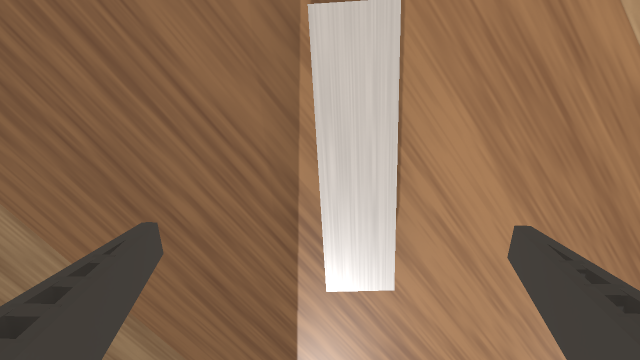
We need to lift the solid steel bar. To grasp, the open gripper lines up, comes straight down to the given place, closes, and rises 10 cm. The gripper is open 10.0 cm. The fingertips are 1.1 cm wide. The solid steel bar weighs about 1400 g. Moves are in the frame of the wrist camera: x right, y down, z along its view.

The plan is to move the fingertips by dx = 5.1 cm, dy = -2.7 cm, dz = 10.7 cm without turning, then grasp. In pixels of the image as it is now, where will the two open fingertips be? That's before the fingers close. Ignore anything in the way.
(327, 161) and (507, 162)

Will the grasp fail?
Yes.
